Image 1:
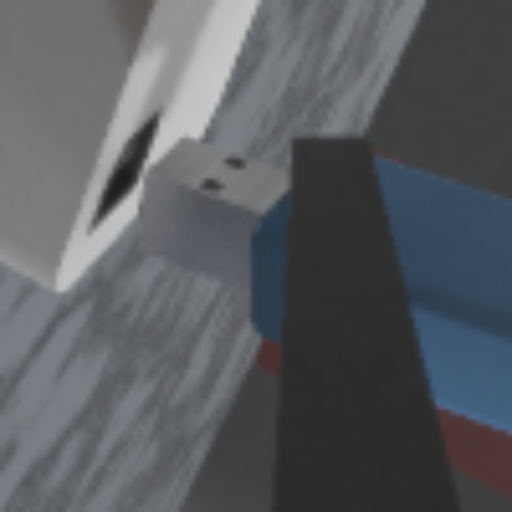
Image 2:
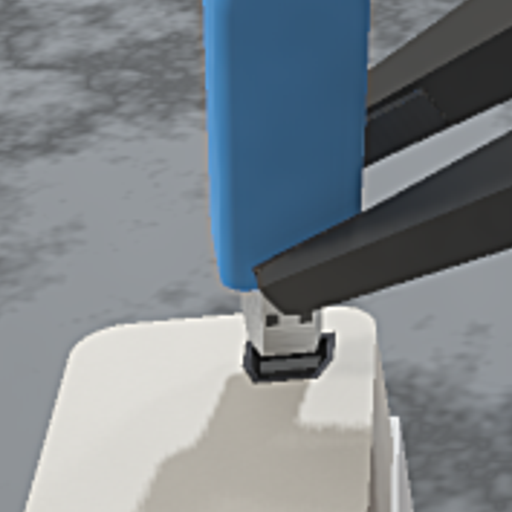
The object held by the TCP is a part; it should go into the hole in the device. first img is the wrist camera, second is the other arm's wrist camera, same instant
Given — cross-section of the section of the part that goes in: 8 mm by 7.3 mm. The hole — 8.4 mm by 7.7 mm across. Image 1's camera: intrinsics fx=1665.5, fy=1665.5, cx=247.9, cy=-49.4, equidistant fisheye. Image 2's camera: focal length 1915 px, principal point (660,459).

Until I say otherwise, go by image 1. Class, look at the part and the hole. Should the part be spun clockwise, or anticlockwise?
clockwise
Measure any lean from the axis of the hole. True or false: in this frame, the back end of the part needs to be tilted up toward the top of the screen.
False
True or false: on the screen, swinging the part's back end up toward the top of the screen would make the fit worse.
True
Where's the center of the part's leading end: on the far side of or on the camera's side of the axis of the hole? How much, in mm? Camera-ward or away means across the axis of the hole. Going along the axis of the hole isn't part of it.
0.1 mm to the camera's side
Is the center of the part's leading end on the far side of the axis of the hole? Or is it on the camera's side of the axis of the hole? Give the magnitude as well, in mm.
0.1 mm to the camera's side
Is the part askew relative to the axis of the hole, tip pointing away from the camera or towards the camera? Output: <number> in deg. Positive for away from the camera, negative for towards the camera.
17
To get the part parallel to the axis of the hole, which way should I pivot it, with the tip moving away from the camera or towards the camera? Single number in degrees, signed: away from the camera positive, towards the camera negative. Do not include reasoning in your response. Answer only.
-17
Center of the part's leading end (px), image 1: (165,188)
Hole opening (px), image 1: (127,167)
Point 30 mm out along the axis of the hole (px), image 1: (454,340)
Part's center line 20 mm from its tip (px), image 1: (383,269)
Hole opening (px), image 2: (288,358)
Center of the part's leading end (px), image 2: (284,330)
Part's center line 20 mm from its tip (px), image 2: (284,194)
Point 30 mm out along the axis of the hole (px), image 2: (241,107)
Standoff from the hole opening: 3.5 mm
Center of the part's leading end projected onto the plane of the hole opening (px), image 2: (289,358)
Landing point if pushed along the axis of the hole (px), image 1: (127,167)
